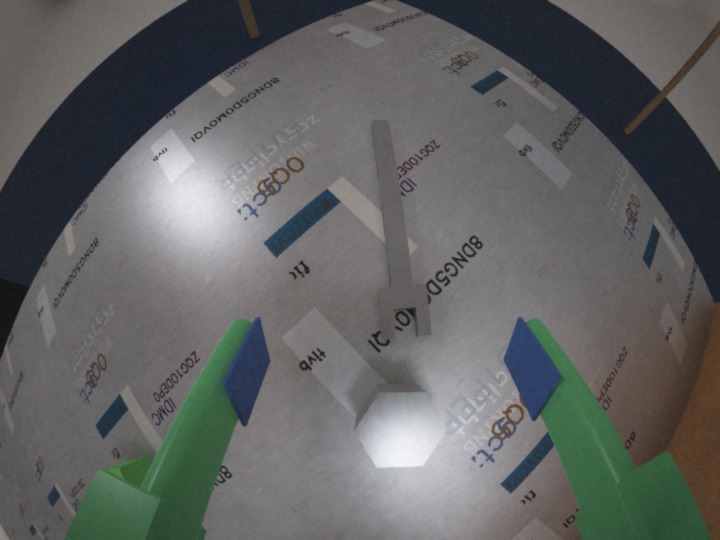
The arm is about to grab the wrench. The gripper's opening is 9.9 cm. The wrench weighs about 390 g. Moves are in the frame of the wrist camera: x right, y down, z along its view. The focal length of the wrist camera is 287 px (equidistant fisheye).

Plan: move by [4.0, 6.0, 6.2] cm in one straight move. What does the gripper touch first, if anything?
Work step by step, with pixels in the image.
Path of the gripper's tip: [392, 344] to [439, 406]
Height above the table: 13.0 cm to 5.5 cm
Nothing is in the way.
Answer: Nothing
